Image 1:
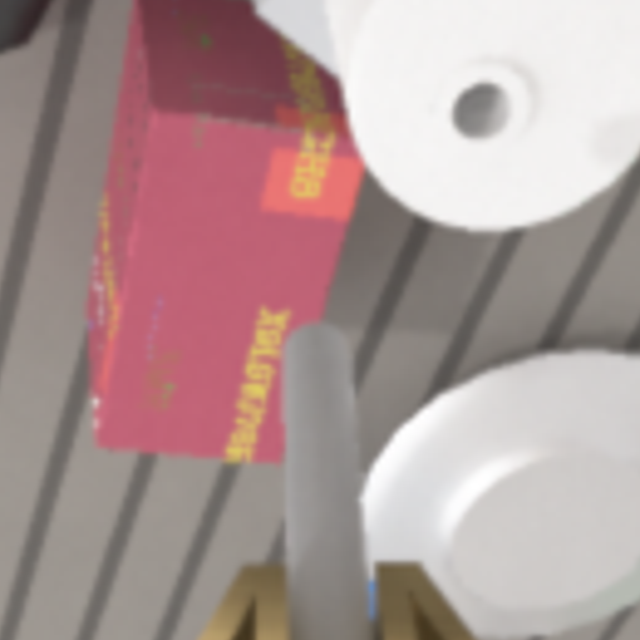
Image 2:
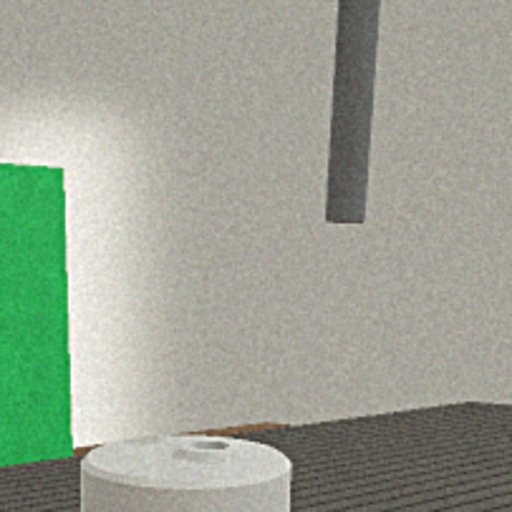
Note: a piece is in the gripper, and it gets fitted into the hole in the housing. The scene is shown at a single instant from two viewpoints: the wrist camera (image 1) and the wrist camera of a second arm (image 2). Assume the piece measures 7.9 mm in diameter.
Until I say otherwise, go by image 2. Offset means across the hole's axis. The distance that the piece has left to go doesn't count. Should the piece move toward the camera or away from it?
away

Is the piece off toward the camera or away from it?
toward

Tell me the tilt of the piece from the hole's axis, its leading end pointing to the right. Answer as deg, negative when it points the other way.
-1

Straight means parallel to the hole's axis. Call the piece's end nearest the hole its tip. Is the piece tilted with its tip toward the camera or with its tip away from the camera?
It's tilted 4° with its tip away from the camera.

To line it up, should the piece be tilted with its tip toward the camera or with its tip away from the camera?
Tilt it 4° with its tip toward the camera.

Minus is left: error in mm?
26.6 mm

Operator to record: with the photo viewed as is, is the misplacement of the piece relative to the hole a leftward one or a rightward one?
Rightward
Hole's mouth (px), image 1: (481, 111)
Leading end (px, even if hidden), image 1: (316, 350)
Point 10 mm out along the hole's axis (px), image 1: (493, 145)
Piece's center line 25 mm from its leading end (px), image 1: (322, 470)
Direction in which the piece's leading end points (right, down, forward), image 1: [0.01, -0.65, 0.76]
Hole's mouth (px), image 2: (210, 445)
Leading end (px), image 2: (344, 222)
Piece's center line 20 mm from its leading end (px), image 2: (351, 117)
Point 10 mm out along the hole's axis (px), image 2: (210, 400)
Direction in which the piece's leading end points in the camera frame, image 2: [-0.02, 0.96, 0.27]
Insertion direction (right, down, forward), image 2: [-0.01, 0.98, 0.20]
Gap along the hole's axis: 47.8 mm
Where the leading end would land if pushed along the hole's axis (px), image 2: (335, 455)
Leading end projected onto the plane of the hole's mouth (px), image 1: (288, 160)
